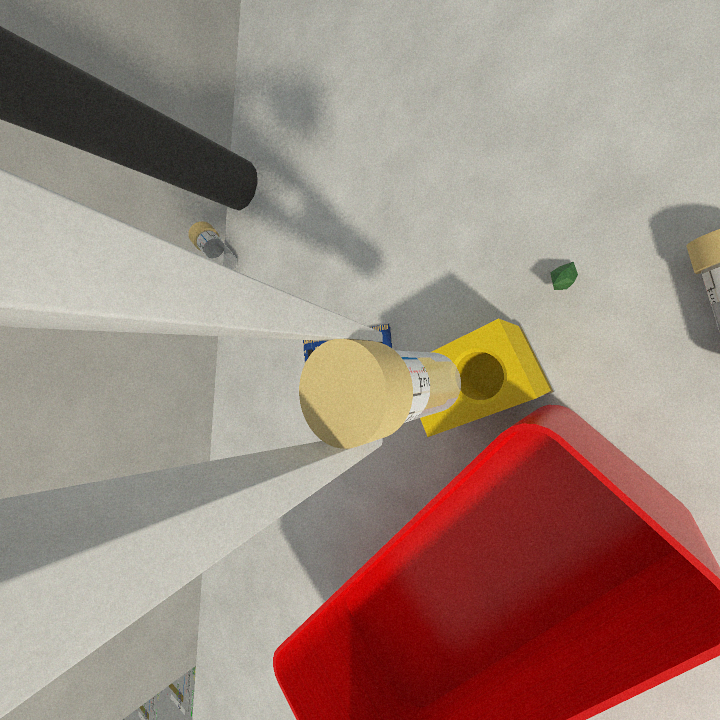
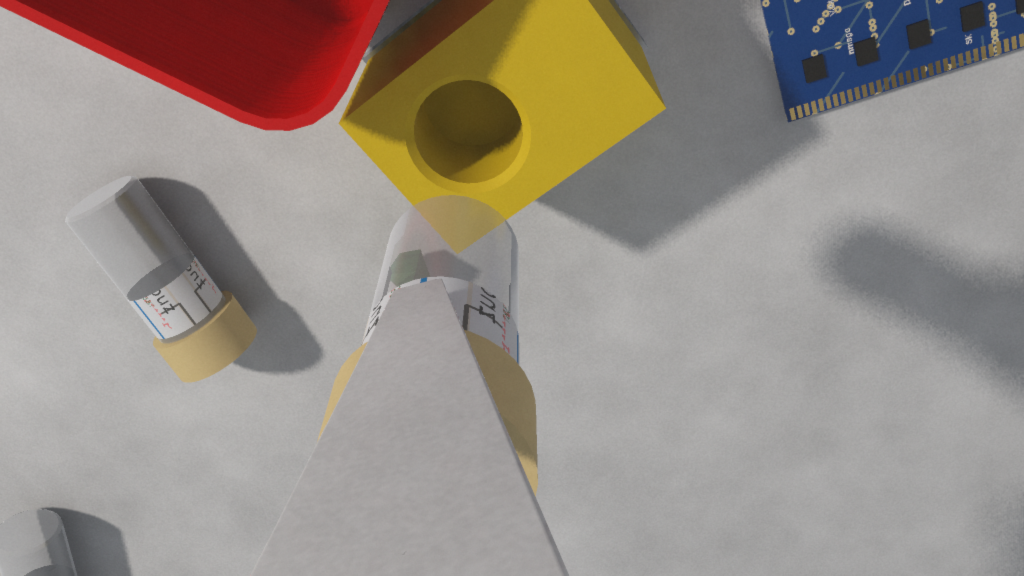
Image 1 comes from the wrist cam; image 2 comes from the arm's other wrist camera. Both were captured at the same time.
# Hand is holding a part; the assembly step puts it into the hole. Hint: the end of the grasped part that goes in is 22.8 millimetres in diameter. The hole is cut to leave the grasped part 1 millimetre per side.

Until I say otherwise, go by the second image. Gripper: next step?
It's lined up and straight, so push it straight in.
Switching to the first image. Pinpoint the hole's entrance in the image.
(477, 376)
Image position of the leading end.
(432, 382)
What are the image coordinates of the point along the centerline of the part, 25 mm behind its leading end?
(402, 385)
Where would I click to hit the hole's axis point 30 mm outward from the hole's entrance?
(457, 378)
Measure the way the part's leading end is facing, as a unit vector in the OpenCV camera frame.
[0.56, 0.00, 0.83]
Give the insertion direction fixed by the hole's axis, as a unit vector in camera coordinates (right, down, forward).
[0.56, 0.00, 0.83]
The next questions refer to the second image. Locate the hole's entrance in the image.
(468, 136)
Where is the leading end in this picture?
(453, 252)
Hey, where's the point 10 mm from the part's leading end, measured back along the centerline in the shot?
(450, 280)
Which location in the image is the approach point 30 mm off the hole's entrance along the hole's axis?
(461, 190)
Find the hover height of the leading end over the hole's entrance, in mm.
57.1
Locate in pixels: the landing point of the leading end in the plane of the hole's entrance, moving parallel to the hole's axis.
(468, 134)
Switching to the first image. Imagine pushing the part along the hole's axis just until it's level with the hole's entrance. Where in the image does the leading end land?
(477, 376)
